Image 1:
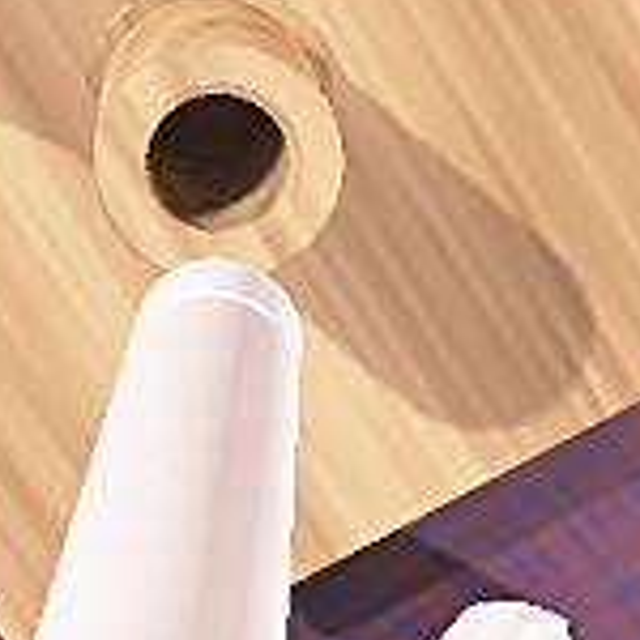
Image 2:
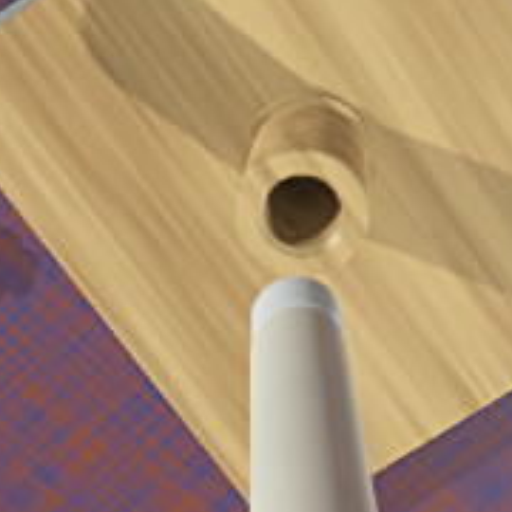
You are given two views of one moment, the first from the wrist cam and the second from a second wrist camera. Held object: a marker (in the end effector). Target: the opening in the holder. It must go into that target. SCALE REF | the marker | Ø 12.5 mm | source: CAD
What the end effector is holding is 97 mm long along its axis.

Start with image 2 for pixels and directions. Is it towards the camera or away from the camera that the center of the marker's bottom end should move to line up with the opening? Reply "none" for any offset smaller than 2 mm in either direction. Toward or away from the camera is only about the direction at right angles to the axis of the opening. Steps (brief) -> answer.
Image 2: leading end at x=296, y=314, opening at x=302, y=214
Image 1: leading end at x=218, y=331, opening at x=217, y=166
Let g be the gap along the axis, d the offset away from image 2's camera, and s the offset to the right in image 2
s ≈ 1.2 mm
In image 2 it looks 13.7 mm out along the axis: 0.38 g + 0.93 d - 0.01 s = 13.7
In image 1 it looks 12.5 mm out along the axis: 0.25 g - 0.91 d - 0.32 s = 12.5
Solving: g = 42.3 mm, d = -2.5 mm
=> Away
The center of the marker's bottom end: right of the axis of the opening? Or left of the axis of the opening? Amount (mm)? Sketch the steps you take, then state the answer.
Leading end at x=296, y=314, opening at x=302, y=214
Gap along the axis ≈ 42.4 mm
Pushed straight in, it lands at x=310, y=203
Its miss has a component of 6.6 px right
Scale that way ≈ 5.51 px/mm
Offset = 6.6 / 5.51 = 1.2 mm
=> Right, 1.2 mm
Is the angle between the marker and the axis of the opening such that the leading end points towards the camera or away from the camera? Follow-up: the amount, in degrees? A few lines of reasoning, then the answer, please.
If it were straight, the marker would be seen about 27° from end-on
It's seen about 27° from end-on
Its back end leans 27 - 27 = 0°
=> 0°
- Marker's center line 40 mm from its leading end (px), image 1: x=174, y=576
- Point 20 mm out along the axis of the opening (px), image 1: x=226, y=223
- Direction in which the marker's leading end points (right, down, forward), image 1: [0.19, -0.27, 0.94]
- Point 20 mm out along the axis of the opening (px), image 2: x=295, y=261
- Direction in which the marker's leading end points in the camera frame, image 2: [-0.12, -0.19, 0.98]
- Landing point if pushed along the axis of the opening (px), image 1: x=201, y=187
